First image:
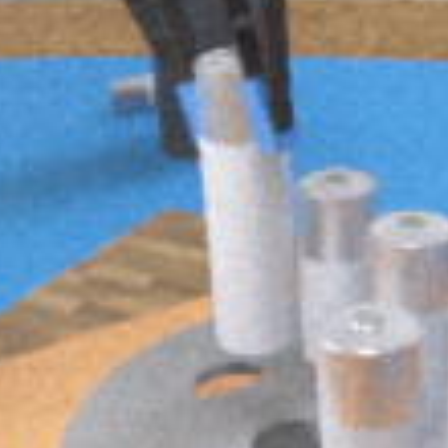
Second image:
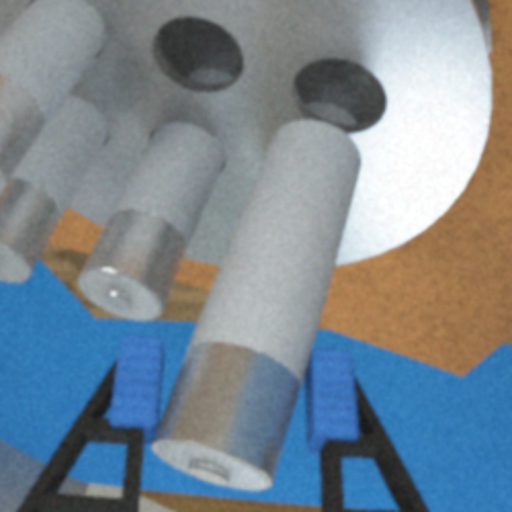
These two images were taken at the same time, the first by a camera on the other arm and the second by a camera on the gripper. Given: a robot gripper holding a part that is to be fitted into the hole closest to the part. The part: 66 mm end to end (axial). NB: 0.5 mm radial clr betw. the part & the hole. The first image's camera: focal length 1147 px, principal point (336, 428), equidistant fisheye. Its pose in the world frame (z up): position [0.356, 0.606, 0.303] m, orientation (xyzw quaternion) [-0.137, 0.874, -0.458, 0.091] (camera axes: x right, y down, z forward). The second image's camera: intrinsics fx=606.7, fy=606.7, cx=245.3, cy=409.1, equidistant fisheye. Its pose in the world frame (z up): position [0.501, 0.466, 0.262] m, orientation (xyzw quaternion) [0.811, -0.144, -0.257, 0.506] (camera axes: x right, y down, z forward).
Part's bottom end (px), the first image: (257, 335)
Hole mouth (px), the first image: (232, 384)
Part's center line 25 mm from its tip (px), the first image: (250, 236)
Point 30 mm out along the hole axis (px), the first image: (221, 267)
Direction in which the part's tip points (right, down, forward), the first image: [0.02, 0.82, 0.58]
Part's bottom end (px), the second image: (316, 154)
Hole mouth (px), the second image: (339, 97)
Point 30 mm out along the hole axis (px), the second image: (307, 203)
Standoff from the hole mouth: 10.9 mm
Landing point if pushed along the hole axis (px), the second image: (327, 120)
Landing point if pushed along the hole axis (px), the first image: (260, 376)

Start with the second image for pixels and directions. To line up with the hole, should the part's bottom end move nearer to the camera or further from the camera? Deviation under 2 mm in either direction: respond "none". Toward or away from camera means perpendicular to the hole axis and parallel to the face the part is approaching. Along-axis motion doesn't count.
Nearer

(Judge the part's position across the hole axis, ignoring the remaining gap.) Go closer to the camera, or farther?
Closer.

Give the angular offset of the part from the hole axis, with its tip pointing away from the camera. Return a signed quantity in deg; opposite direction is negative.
0

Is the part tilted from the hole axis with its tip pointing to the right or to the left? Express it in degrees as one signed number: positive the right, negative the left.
+1

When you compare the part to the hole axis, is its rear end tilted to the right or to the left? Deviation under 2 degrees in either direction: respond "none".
none
